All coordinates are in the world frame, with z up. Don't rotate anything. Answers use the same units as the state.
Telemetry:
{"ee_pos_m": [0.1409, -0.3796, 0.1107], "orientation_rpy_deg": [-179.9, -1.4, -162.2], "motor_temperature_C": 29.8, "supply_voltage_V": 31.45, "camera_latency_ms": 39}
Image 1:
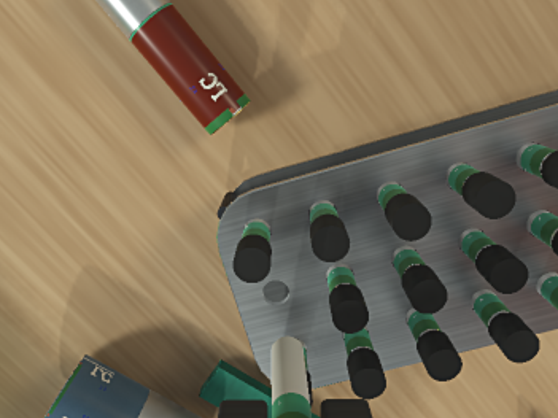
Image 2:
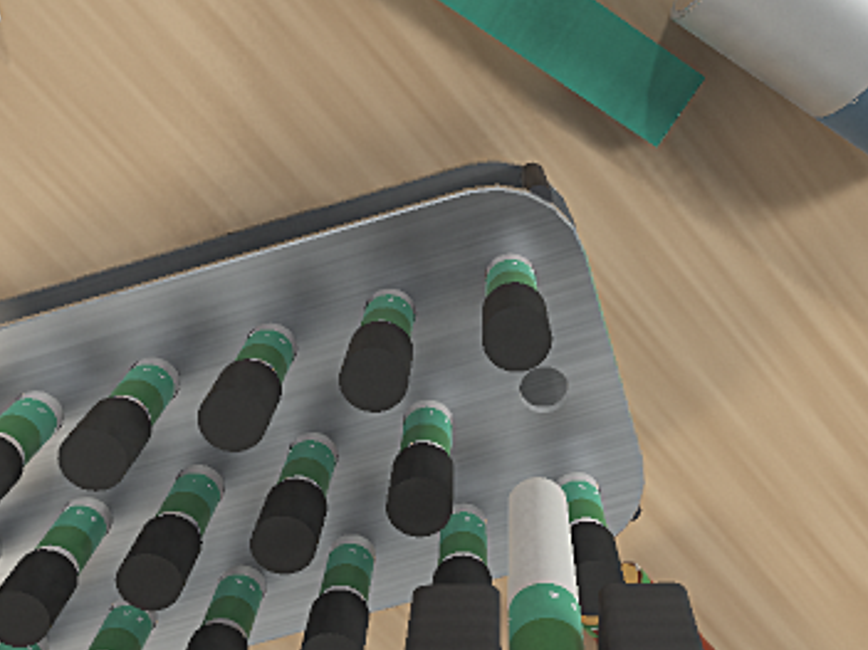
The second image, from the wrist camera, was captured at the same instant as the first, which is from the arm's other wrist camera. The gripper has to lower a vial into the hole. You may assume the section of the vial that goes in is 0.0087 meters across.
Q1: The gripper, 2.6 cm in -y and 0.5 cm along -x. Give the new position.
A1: [0.1359, -0.4056, 0.1107]
